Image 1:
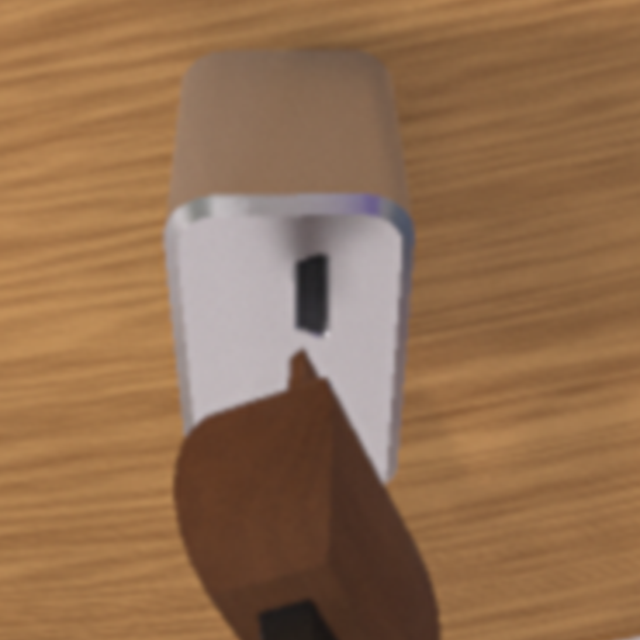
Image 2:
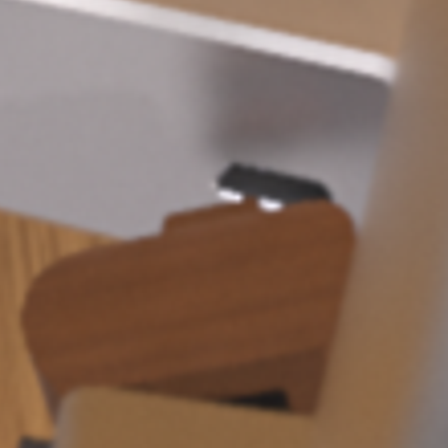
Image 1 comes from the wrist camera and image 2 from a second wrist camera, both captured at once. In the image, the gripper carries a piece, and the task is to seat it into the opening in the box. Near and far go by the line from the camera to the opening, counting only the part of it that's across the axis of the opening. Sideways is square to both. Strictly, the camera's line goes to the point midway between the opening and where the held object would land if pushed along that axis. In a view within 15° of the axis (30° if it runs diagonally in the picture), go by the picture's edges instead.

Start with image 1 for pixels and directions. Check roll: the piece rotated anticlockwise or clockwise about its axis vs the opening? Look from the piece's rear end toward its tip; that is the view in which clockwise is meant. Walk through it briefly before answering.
Across its tip, its midline runs from (305, 388) to (322, 382)
Matched to the opening, that would run from (304, 385) to (323, 385)
So it's rolled about 23° anticlockwise
So: anticlockwise
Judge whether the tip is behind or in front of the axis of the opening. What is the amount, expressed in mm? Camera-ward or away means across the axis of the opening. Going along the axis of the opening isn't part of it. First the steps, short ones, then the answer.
Image 1: tip at (314, 385), opening at (311, 296)
Image 2: tip at (212, 214), opening at (275, 189)
Let g be the gap along the axis, d the offset away from image 1's camera, and s the offset to the right in image 1
s ≈ -0.2 mm
In image 1 it looks 10.7 mm out along the axis: 0.69 g + 0.72 d = 10.7
In image 2 it looks -5.2 mm across the axis (right is positive): -0.98 d + 0.2 s = -5.2
Solving: g = 10.0 mm, d = 5.3 mm
So: behind, 5.3 mm
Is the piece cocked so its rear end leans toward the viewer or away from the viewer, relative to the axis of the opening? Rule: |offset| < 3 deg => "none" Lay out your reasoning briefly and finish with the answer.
If it were straight, the piece would be seen about 48° from end-on
It's seen about 37° from end-on
Its rear end leans 48 - 37 = 11° toward the viewer, so its tip points away from the viewer
So: toward
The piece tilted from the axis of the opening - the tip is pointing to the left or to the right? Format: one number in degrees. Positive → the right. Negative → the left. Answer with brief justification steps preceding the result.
Tip at (314, 385)
30 mm back along its center line: (314, 563)
If it were straight, that would be at (322, 598)
The difference has a component of 7.0 px to the left
At about 10.01 px/mm, that's 7.0 / 10.01 = 0.7 mm
Its rear end leans asin(0.7 / 30) = 1° that way, so its tip points to the right
So: 1
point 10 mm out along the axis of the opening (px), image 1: (314, 355)
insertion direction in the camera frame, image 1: [-0.04, -0.53, 0.85]
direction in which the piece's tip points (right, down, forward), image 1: [-0.01, -0.36, 0.93]
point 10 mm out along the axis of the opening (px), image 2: (260, 226)
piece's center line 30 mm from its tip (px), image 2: (209, 357)
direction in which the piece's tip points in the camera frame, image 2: [0.04, -0.33, 0.94]
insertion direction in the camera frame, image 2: [0.23, -0.32, 0.92]
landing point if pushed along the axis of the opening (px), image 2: (229, 178)
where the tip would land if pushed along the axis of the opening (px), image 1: (311, 327)
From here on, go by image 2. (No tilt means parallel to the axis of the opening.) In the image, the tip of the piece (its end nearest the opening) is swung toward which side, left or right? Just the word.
left
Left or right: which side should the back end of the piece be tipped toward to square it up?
Left
